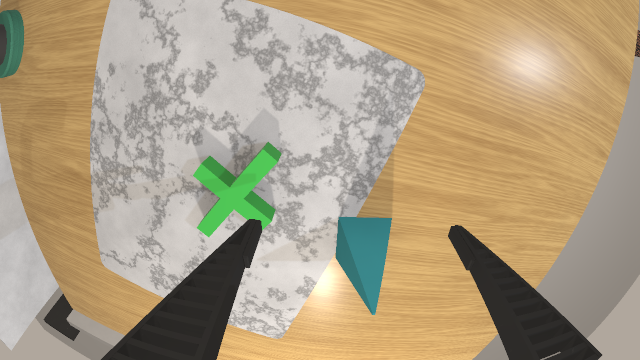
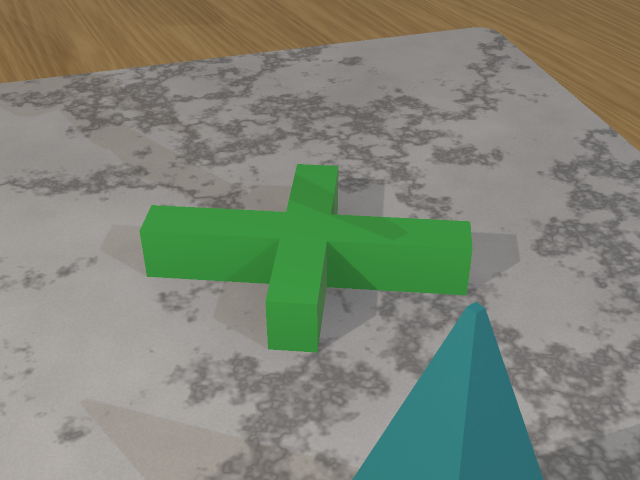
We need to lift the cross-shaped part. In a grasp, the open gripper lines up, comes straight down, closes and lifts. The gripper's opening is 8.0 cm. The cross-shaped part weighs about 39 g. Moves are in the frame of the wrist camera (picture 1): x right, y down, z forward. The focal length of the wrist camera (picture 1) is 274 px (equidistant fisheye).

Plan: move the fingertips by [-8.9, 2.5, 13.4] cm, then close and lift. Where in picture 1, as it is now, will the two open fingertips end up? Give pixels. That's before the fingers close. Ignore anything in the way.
[202, 225] and [283, 231]

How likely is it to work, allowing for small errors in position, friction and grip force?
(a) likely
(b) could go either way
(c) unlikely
c

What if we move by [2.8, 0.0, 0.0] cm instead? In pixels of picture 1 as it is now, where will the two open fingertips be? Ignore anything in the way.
[330, 226] and [498, 226]

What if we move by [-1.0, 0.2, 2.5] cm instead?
[252, 220] and [409, 226]

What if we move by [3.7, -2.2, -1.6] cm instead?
[358, 170] and [536, 180]
